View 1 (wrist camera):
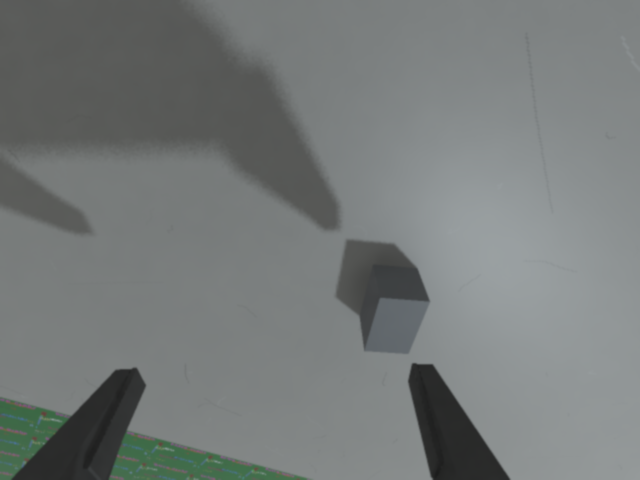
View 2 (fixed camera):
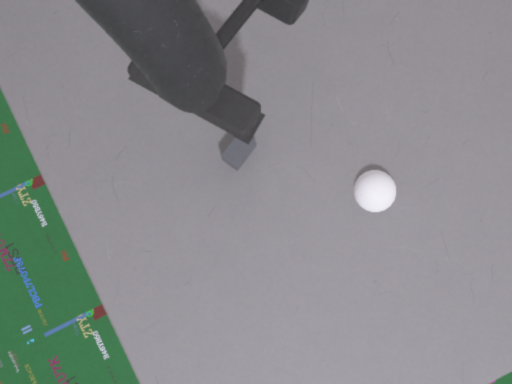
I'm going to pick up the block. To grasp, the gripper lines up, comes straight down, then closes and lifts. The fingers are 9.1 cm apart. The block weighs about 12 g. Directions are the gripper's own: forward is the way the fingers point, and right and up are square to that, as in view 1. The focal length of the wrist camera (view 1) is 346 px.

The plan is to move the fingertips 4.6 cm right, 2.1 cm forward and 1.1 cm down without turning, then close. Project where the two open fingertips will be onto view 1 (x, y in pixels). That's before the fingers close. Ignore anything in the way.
(285, 344) and (507, 340)

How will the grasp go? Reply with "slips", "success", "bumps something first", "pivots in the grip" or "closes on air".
closes on air

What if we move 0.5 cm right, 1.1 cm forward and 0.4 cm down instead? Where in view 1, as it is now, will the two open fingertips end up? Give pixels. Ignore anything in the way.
(171, 355) and (414, 351)

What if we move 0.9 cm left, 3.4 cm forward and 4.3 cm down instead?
(179, 366) and (363, 363)

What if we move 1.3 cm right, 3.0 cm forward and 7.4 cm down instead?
(231, 408) and (402, 405)

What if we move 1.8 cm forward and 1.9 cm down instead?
(174, 364) and (393, 360)

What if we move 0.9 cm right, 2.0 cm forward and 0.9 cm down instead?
(191, 344) and (417, 340)

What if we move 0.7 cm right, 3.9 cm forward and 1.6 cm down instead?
(203, 321) and (401, 317)

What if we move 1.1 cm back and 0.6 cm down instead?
(134, 418) and (414, 413)
